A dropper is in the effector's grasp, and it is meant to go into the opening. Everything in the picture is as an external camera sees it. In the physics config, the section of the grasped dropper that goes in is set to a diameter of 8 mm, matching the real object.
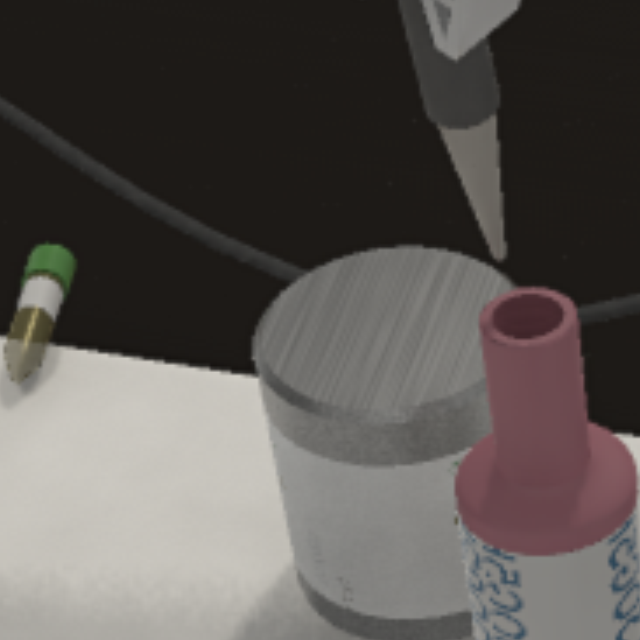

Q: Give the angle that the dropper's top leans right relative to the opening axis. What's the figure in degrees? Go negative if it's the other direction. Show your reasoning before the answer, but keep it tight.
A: Tip at (499, 256)
30 mm back along its center line: (456, 76)
If it were straight, that would be at (477, 70)
The difference has a component of 21.4 px left
At about 7.7 px/mm, that's 21.4 / 7.7 = 2.8 mm
Its top leans asin(2.8 / 30) = 5° that way, so its tip points right
Answer: -5
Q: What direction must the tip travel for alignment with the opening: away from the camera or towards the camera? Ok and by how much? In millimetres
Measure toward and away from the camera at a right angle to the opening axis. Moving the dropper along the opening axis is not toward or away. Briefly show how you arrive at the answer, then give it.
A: Tip at (499, 256), opening at (527, 316)
Gap along the axis ≈ 6.3 mm
Pushed straight in, it lands at (503, 292)
Its miss has a component of 25.9 px away from the camera
Scale that way ≈ 4.43 px/mm
Offset = 25.9 / 4.43 = 5.8 mm
Answer: 5.8 mm towards
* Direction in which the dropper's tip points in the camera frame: [0.13, 0.68, 0.72]
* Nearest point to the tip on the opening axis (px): (523, 279)
